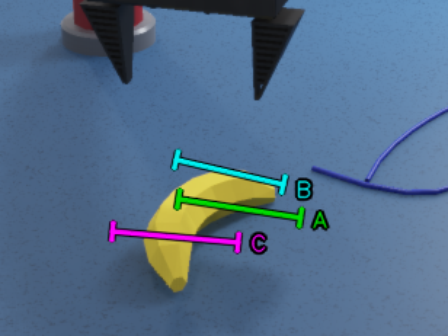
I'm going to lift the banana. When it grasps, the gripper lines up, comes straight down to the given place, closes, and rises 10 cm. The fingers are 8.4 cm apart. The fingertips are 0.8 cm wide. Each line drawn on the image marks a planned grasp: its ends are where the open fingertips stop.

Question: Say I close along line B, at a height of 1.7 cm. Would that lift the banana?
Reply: No
